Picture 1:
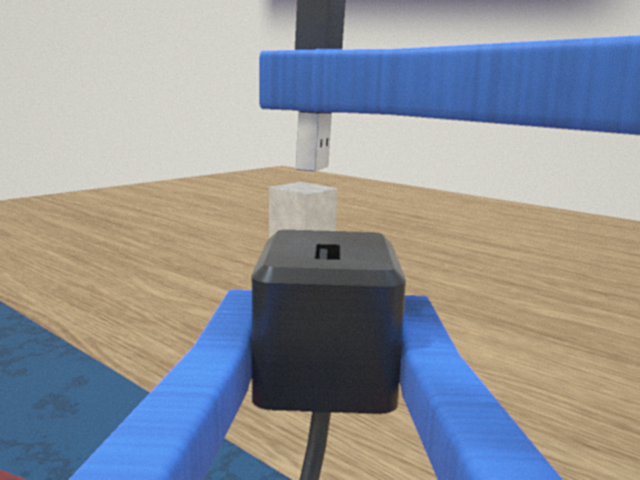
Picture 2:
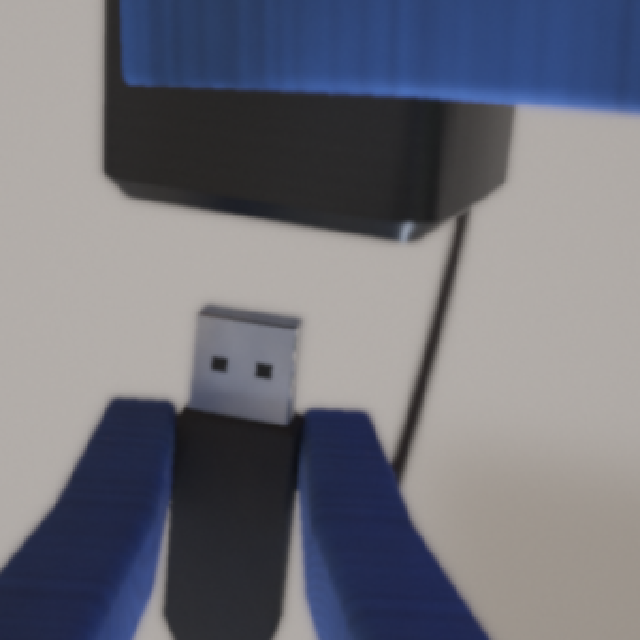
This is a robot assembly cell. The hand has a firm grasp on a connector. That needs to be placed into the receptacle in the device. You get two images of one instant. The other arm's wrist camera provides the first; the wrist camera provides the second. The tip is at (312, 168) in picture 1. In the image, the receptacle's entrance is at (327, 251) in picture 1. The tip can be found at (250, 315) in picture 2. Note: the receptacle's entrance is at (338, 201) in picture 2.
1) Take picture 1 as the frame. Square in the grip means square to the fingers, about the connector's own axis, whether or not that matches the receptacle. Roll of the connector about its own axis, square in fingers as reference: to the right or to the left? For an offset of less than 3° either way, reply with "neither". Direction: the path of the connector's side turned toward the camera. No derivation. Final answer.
Right

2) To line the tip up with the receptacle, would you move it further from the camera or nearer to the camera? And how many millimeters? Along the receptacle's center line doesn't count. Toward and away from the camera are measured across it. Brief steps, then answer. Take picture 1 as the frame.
Picture 1: tip at (312, 168), receptacle at (327, 251)
Picture 2: tip at (250, 315), receptacle at (338, 201)
Let g be the gap along the axis, d the offset away from picture 1's camera, and s the offset to the right in picture 1
s ≈ -3.7 mm
In picture 1 it looks 17.9 mm out along the axis: 0.97 g + 0.26 d = 17.9
In picture 2 it looks -9.1 mm across the axis (right is positive): -0.93 d - 0.38 s = -9.1
Solving: g = 15.4 mm, d = 11.3 mm
Answer: 11.3 mm nearer

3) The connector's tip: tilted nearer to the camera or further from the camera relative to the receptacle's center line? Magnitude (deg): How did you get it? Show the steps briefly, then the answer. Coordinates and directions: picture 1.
If it were straight, the connector would be seen about 83° from end-on
It's seen about 84° from end-on
Its tail end leans 84 - 83 = 1° further from the camera, so its tip points nearer to the camera
Answer: 1° nearer

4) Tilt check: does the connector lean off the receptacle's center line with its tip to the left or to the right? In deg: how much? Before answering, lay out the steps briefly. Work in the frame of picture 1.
Tip at (312, 168)
30 mm back along its center line: (321, 23)
If it were straight, that would be at (315, 22)
The difference has a component of 5.2 px to the right
At about 4.86 px/mm, that's 5.2 / 4.86 = 1.1 mm
Its tail end leans asin(1.1 / 30) = 2° that way, so its tip points to the left
Answer: 2° left

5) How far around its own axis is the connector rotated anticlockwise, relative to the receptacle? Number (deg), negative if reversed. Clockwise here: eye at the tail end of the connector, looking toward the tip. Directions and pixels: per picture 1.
-13

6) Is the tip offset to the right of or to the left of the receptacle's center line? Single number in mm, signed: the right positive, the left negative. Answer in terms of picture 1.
-3.7
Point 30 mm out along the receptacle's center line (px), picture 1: (332, 101)
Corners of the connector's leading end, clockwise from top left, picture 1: (294, 169), (309, 165), (328, 167), (315, 171)
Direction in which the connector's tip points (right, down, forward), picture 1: [-0.06, 0.97, 0.22]
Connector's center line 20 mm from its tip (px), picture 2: (235, 474)
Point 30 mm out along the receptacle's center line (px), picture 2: (318, 464)
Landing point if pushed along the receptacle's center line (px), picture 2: (257, 181)
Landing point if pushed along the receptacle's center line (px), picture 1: (310, 238)
